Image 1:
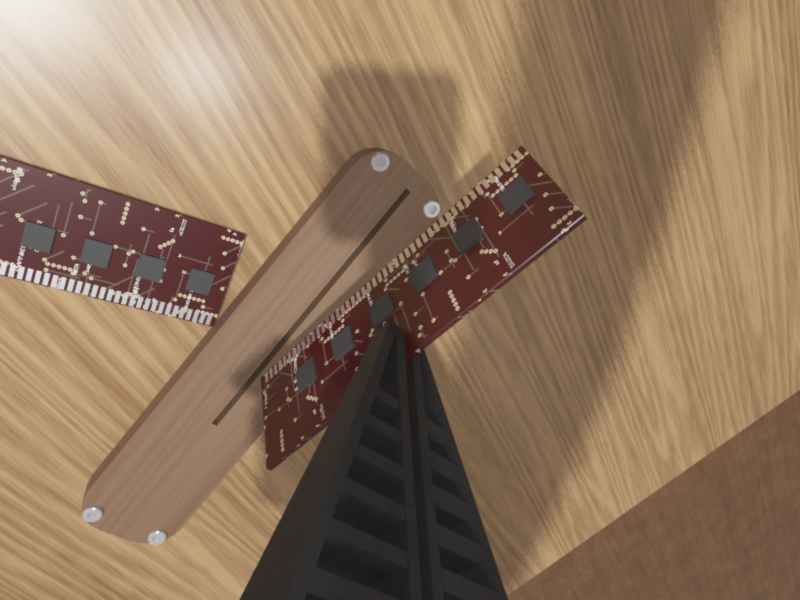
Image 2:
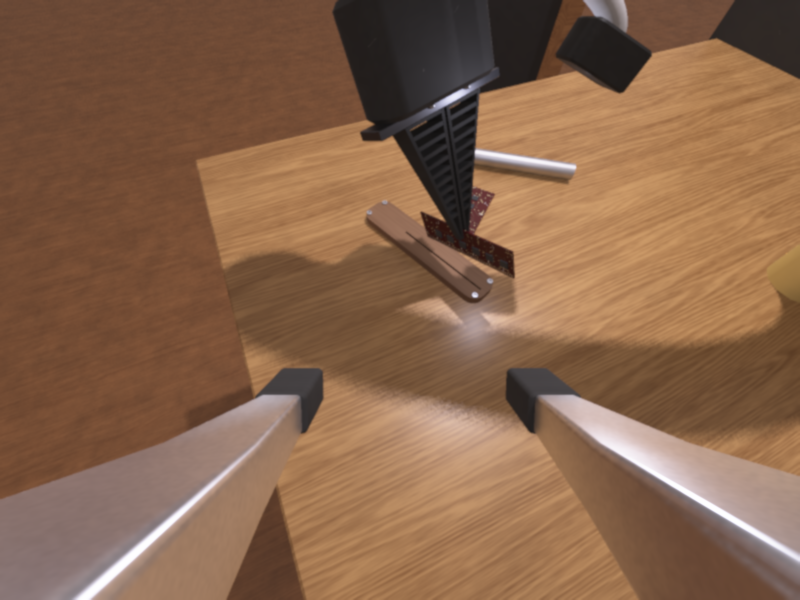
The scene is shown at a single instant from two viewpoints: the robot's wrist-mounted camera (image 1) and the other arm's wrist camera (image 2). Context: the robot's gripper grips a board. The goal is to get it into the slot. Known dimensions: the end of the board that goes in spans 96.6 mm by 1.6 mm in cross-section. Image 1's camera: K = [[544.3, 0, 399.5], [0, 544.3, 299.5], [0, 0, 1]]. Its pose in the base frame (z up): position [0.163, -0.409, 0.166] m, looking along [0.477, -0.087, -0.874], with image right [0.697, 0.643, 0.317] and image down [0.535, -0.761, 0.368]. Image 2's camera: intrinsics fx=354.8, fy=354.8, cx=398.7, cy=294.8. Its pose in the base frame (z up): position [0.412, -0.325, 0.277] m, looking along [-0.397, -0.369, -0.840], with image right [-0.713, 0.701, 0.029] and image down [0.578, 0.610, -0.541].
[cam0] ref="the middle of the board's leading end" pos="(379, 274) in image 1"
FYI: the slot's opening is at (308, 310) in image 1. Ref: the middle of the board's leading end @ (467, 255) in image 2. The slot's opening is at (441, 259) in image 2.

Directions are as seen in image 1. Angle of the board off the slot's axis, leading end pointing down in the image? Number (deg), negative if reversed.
-18
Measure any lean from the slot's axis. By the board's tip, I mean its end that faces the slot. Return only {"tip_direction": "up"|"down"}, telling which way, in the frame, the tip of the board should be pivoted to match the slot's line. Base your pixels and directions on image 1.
{"tip_direction": "down"}
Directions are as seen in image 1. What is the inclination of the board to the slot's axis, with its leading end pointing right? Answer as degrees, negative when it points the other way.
4
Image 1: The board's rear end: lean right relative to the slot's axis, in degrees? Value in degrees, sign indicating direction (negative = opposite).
-4
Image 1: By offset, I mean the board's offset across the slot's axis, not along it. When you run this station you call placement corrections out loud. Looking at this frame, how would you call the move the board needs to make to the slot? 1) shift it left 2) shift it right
1
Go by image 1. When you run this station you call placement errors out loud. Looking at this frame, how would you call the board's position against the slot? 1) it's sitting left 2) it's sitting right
2
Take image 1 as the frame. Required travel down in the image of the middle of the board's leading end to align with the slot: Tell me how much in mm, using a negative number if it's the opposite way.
19.3
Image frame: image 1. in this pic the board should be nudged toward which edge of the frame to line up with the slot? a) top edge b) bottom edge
b
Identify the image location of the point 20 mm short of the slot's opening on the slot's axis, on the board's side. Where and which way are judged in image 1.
(321, 337)
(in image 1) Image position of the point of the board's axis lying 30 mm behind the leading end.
(406, 355)
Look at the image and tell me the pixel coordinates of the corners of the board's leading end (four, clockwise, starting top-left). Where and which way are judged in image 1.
(266, 371), (512, 152), (516, 156), (270, 373)
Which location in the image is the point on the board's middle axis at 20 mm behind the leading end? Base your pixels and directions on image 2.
(464, 239)
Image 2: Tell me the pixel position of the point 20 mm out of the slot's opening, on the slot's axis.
(444, 245)
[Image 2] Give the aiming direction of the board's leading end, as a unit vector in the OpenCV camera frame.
[0.28, 0.59, 0.76]
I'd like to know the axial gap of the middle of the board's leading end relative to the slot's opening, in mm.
26.3 mm
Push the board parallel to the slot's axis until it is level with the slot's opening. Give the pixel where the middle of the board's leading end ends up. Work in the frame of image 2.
(462, 273)
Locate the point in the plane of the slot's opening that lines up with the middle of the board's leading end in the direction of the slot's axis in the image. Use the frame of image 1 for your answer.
(355, 246)
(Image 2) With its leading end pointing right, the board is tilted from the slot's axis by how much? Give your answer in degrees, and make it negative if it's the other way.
19
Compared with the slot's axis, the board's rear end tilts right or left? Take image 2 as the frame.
Left
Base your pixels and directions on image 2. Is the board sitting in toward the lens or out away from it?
in
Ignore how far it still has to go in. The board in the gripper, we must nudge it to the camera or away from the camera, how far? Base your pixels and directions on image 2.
Away from the camera, 10.9 mm.
